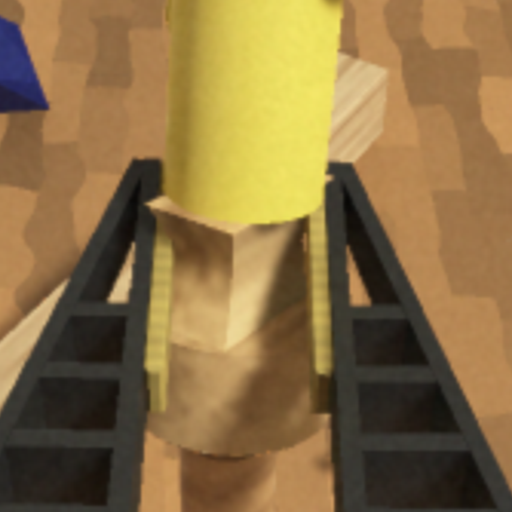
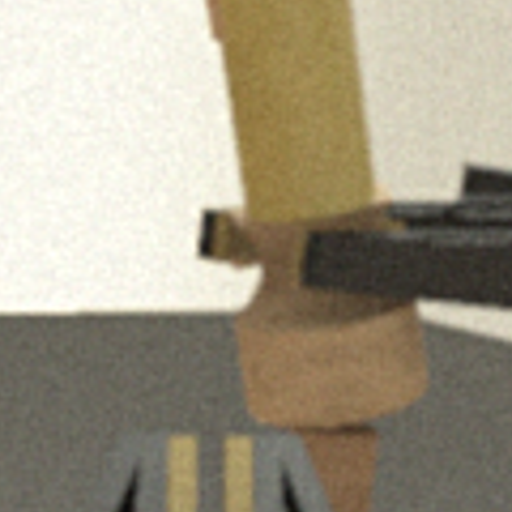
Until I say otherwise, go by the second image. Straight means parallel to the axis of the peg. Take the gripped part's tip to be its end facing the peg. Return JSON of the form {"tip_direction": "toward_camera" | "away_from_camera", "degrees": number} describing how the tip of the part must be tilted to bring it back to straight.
{"tip_direction": "toward_camera", "degrees": 9}
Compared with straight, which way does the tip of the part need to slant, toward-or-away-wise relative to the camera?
Toward the camera
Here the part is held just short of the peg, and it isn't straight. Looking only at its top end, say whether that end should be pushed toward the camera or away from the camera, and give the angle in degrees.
Away from the camera, 9°
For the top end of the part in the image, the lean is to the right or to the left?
left
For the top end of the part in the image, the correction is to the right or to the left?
right
